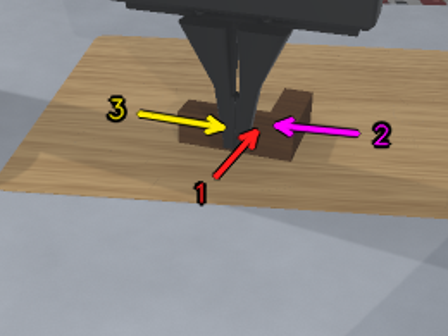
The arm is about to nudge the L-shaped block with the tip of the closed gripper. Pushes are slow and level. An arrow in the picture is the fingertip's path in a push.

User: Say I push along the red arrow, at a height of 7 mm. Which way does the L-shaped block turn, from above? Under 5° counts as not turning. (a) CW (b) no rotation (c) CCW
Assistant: b
